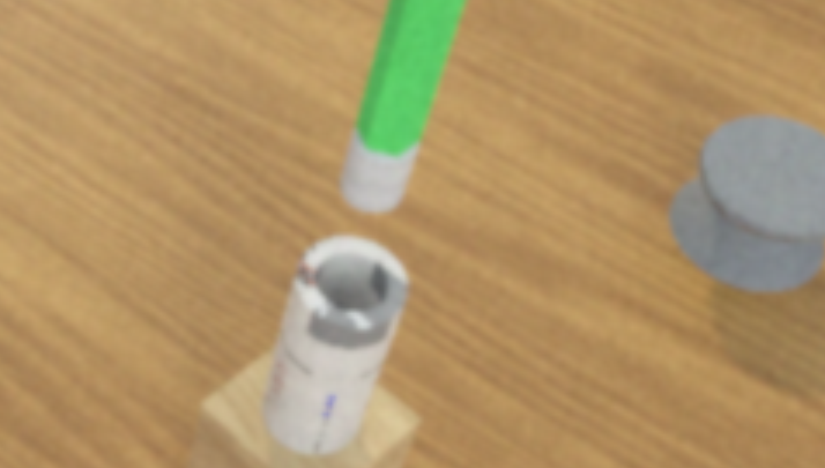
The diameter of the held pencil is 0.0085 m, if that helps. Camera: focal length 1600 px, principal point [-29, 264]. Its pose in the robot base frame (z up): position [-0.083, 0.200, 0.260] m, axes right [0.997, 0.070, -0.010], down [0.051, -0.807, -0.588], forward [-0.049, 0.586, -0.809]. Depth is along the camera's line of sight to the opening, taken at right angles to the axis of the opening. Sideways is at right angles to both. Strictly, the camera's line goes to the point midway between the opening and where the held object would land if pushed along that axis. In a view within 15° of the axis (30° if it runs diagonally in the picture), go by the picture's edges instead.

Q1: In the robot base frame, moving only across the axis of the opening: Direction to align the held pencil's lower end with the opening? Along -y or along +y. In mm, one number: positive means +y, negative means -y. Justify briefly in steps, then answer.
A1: Move right ≈ 1.3 mm, along [0.95, -0.30, 0.00]
Move farther from the camera ≈ -0.7 mm, along [0.30, 0.95, 0.00]
y: 1.3 × -0.3 + -0.7 × 0.95 = -1.1 mm
Answer: -1.1
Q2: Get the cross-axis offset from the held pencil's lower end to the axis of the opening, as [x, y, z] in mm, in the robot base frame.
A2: [1.0, -1.0, 0.0]
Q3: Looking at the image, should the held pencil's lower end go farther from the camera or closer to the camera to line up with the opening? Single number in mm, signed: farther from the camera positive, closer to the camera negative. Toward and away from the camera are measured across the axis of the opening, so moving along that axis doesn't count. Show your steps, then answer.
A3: Leading end at [369, 192], opening at [351, 281]
Gap along the axis ≈ 19.5 mm
Pushed straight in, it lands at [344, 275]
Its miss has a component of 3.6 px farther from the camera
Scale that way ≈ 5.44 px/mm
Offset = 3.6 / 5.44 = 0.7 mm
Answer: -0.7
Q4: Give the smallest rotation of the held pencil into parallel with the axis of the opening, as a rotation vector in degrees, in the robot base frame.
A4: [0, 0, 0]
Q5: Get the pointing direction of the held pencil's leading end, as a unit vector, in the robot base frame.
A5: [0.00, 0.00, -1.00]
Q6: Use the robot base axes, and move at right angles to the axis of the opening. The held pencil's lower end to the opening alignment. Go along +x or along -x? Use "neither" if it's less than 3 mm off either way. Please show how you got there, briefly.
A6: Move right ≈ 1.3 mm, along [0.95, -0.30, 0.00]
Move farther from the camera ≈ -0.7 mm, along [0.30, 0.95, 0.00]
x: 1.3 × 0.95 + -0.7 × 0.3 = 1.0 mm
Answer: neither
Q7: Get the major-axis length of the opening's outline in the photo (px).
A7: 76
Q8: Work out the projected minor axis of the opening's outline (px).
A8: 59
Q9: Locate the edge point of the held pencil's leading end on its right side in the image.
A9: [393, 198]
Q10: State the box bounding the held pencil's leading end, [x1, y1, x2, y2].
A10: [345, 173, 393, 211]
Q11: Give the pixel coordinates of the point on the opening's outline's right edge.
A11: [388, 292]
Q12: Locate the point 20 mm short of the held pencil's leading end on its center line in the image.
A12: [399, 93]
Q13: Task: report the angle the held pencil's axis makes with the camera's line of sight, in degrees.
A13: 41
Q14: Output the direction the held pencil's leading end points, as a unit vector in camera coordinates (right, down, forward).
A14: [0.01, 0.59, 0.81]
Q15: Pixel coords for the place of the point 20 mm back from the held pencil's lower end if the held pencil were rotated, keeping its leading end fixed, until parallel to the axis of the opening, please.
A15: [400, 93]
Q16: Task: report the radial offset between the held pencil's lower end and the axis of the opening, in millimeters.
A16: 1.4
